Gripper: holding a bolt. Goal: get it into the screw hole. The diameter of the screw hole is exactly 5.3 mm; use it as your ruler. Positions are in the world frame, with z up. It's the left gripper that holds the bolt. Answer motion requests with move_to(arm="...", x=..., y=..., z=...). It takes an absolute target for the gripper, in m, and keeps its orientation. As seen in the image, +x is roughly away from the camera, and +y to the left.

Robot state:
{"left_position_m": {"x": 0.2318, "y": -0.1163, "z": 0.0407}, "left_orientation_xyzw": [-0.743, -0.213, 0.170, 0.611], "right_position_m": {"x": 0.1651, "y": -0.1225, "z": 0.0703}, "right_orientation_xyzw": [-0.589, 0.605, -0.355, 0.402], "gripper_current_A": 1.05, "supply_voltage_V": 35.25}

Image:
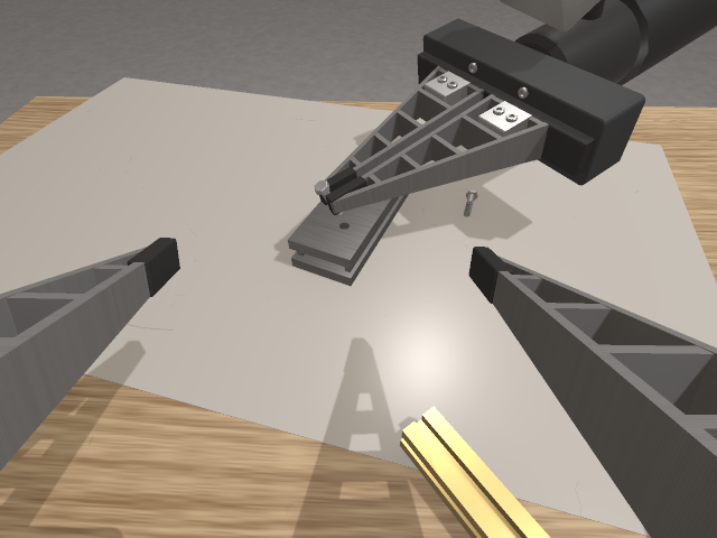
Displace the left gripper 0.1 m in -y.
move_to(arm="left", x=0.2318, y=-0.2163, z=0.0407)
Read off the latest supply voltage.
35.25 V
